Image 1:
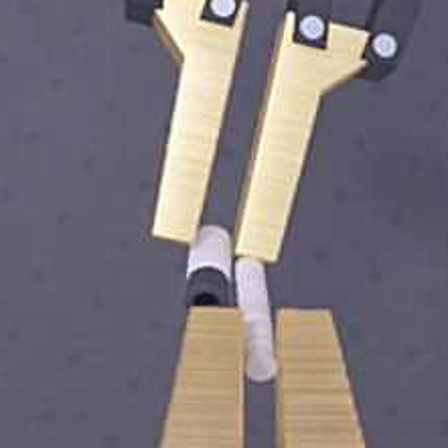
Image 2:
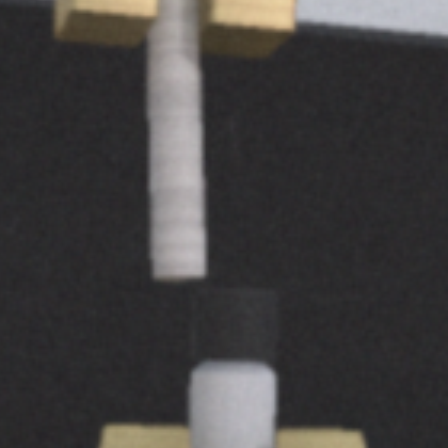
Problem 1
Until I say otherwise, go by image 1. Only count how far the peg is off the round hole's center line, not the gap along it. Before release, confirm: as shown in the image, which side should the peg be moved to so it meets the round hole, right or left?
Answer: Left
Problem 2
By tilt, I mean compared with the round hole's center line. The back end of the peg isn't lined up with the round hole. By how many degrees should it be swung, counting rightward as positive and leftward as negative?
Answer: -3°
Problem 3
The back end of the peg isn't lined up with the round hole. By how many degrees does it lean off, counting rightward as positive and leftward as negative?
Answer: +3°
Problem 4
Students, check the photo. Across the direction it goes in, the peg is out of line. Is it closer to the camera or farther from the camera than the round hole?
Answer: Closer
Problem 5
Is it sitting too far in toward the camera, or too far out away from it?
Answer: Too far in toward the camera
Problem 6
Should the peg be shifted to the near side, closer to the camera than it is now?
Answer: No
